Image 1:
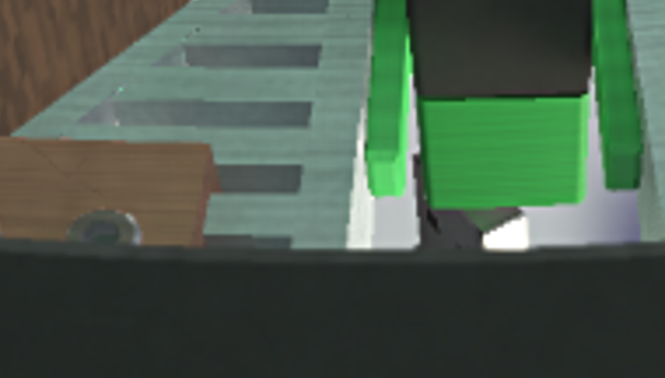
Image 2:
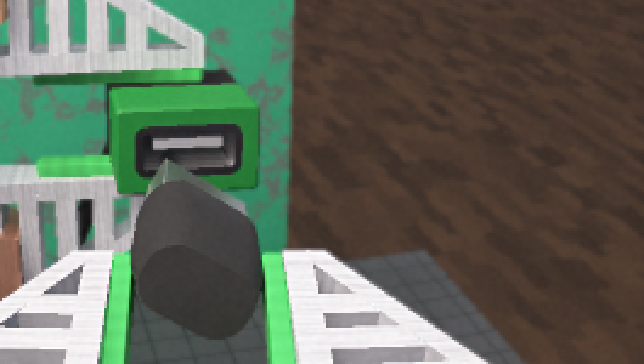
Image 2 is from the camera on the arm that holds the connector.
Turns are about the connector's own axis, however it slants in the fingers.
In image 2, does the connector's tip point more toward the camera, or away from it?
Away
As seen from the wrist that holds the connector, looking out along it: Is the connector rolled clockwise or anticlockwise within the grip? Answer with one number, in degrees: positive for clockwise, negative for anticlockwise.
31
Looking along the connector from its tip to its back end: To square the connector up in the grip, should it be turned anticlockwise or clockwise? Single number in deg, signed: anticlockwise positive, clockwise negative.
-31
